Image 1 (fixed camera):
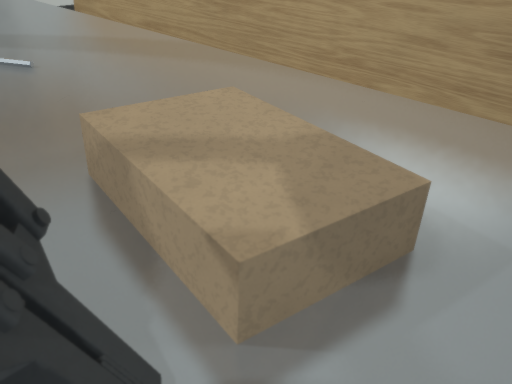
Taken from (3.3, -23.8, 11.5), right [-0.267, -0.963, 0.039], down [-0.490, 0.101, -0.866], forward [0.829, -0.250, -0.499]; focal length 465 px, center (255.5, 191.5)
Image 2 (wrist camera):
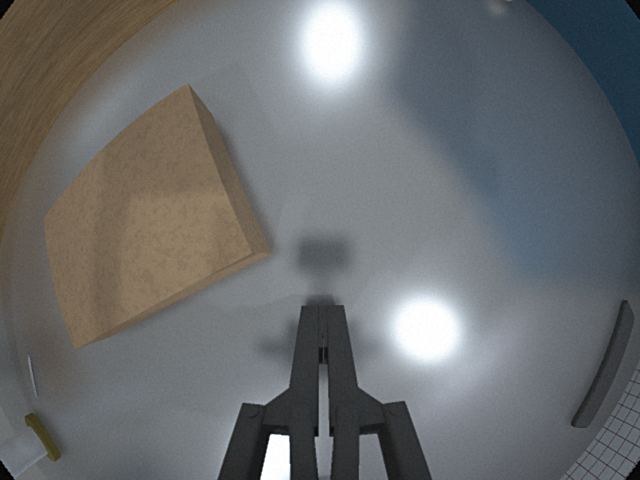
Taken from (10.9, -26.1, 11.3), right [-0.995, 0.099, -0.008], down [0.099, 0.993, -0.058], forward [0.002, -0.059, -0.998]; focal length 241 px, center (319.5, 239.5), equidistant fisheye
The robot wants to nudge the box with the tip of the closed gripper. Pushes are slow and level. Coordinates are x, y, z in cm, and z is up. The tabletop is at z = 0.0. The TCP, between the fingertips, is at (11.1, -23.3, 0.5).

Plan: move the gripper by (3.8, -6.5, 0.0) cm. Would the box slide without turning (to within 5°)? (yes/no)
no

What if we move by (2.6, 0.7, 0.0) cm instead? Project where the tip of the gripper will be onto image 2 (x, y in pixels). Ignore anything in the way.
(269, 333)
